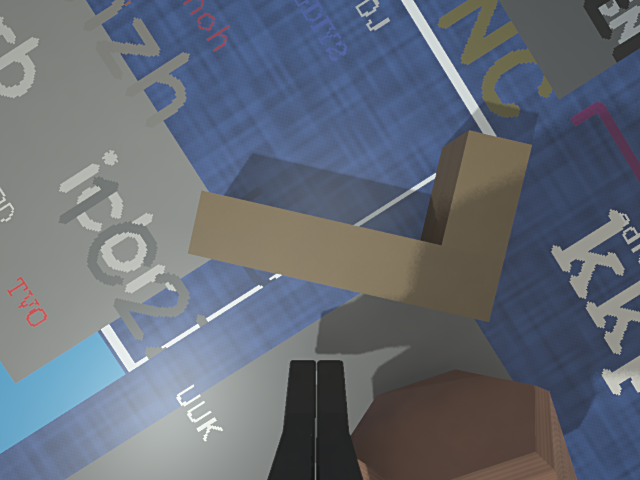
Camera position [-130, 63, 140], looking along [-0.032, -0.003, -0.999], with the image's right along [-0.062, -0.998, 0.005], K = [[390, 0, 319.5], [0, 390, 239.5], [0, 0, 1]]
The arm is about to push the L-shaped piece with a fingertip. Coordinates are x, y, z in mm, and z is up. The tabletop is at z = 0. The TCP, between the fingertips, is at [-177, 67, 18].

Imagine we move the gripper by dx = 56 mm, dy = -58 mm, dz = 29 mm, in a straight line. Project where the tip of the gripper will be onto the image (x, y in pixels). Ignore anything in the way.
[541, 174]

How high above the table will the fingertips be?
46 mm

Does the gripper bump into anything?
No.
